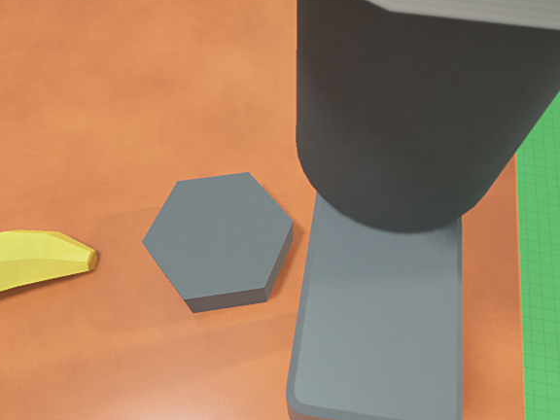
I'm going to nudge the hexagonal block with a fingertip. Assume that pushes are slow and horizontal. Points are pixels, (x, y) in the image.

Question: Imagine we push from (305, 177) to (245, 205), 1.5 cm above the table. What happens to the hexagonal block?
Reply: It slides, and turns counterclockwise by about 10° (seen from above).
